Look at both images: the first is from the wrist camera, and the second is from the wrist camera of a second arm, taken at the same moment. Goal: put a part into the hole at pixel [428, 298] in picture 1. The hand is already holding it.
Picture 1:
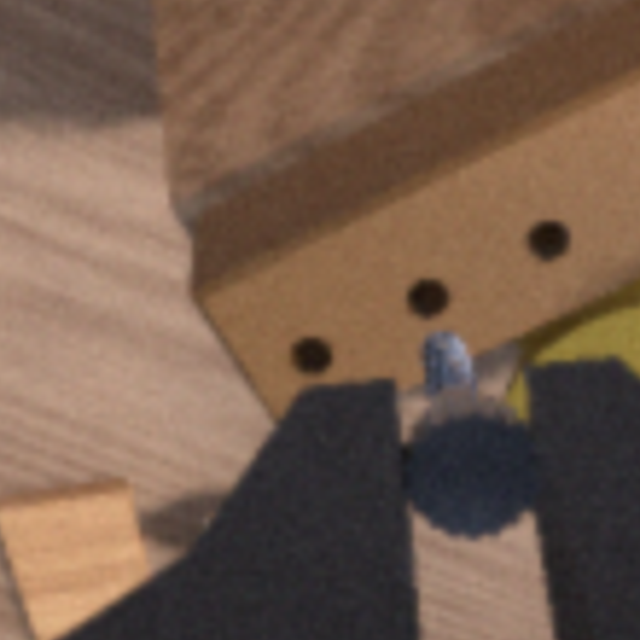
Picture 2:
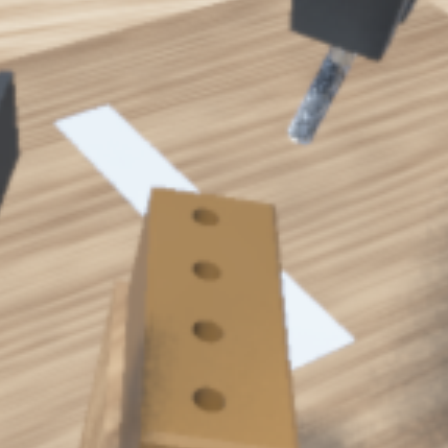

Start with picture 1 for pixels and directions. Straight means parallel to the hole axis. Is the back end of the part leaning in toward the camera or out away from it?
toward

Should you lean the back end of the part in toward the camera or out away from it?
away

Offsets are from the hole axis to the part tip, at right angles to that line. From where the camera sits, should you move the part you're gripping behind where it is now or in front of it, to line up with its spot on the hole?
Behind

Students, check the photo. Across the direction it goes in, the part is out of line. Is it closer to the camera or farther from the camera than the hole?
Closer

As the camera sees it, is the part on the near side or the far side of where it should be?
the near side
